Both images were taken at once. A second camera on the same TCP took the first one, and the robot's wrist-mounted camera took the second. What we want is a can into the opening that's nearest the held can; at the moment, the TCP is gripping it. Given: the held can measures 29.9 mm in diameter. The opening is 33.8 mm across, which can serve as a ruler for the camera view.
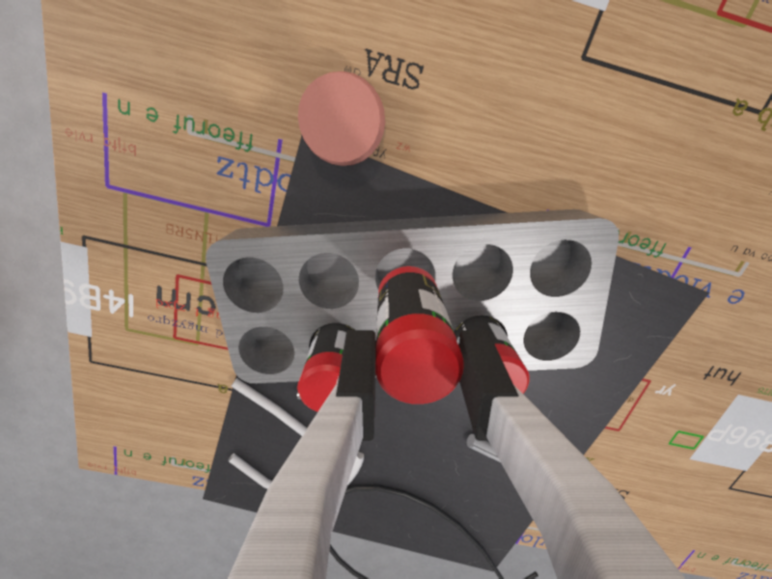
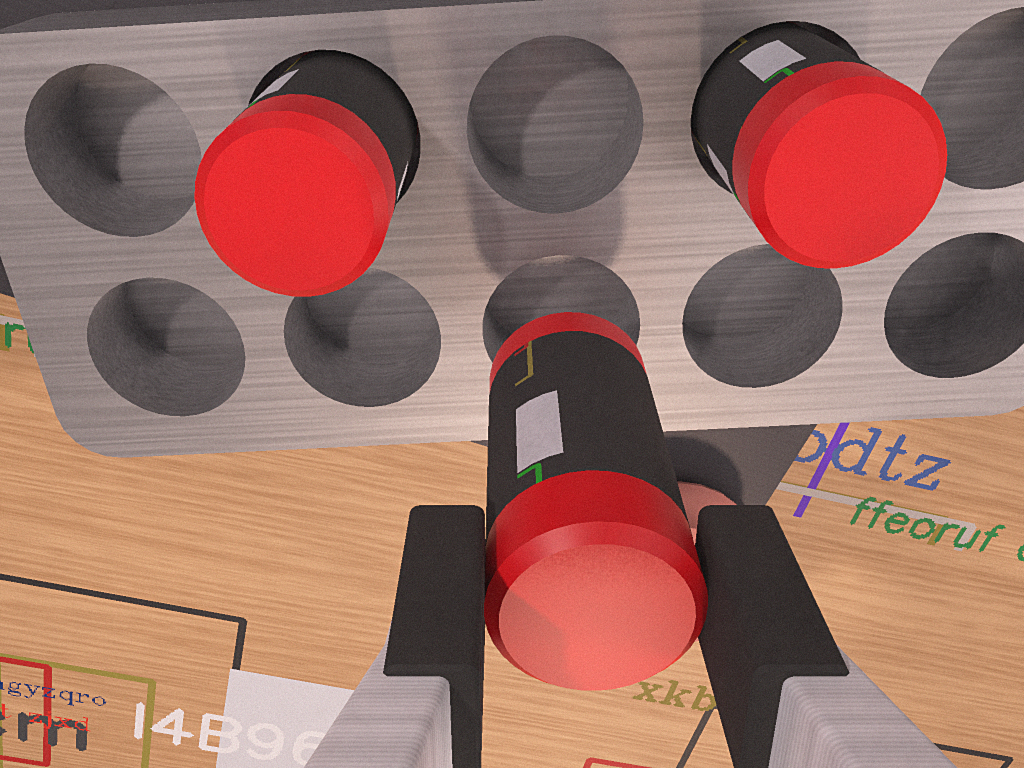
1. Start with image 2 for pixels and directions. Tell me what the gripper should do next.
It's lined up and straight, so slide it straight in.
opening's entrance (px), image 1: [405, 277]
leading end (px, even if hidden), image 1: [407, 293]
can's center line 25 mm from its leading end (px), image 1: [411, 316]
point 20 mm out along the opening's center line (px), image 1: [407, 291]
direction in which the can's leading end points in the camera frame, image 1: [0.00, -0.37, 0.93]
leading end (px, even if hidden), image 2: [566, 377]
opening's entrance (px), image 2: [561, 329]
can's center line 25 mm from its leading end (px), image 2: [575, 449]
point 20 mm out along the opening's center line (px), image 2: [566, 374]
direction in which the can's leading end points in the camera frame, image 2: [0.00, -0.49, 0.87]
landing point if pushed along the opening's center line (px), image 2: [560, 328]
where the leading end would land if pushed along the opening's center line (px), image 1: [405, 277]
